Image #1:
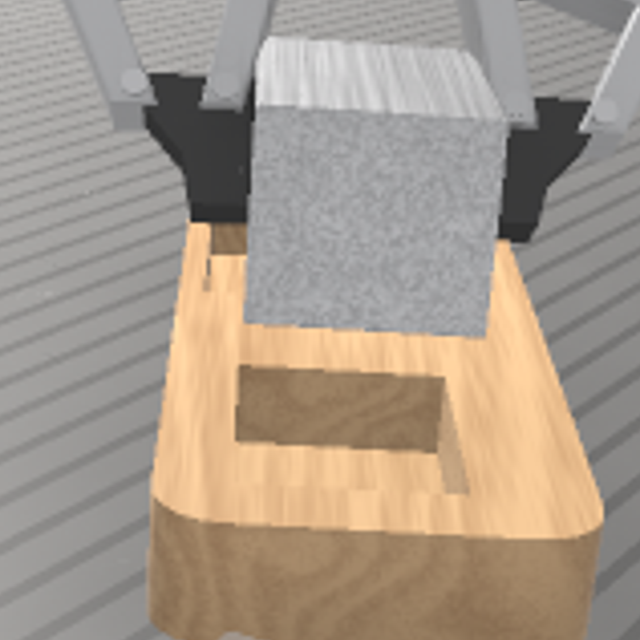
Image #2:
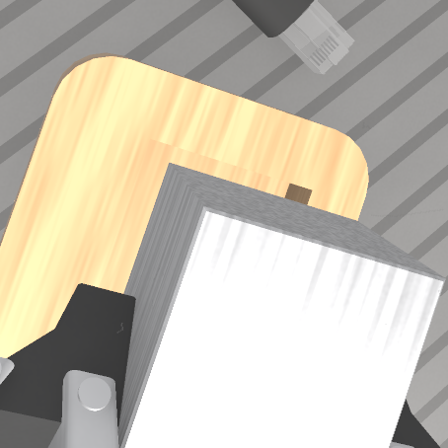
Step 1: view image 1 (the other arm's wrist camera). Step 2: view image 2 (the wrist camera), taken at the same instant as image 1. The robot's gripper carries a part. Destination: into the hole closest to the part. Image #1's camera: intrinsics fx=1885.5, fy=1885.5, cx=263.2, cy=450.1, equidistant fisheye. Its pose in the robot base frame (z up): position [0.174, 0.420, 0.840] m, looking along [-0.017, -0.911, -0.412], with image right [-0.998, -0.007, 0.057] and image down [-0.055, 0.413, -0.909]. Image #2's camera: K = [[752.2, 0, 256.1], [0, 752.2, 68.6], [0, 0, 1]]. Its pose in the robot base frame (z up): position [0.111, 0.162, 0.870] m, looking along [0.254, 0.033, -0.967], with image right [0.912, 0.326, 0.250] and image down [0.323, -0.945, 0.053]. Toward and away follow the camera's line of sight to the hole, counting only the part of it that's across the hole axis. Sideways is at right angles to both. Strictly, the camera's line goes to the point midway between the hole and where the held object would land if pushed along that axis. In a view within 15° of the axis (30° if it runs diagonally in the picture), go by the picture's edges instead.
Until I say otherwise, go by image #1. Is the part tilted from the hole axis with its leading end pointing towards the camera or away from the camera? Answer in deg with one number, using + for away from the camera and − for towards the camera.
0
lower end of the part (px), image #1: [358, 278]
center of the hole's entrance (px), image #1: [346, 425]
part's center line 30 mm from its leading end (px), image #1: [372, 106]
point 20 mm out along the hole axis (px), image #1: [355, 317]
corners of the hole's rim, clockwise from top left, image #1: [238, 364], [445, 376], [470, 495], [231, 482]
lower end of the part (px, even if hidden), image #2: [221, 322]
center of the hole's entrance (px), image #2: [195, 276]
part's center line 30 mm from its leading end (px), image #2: [262, 400]
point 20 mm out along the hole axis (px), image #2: [213, 309]
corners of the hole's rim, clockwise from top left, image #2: [150, 138], [312, 190], [238, 407], [69, 368]
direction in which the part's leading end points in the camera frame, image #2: [-0.25, -0.05, 0.97]
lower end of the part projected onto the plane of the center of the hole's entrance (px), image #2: [195, 275]
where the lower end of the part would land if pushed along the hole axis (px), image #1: [346, 426]
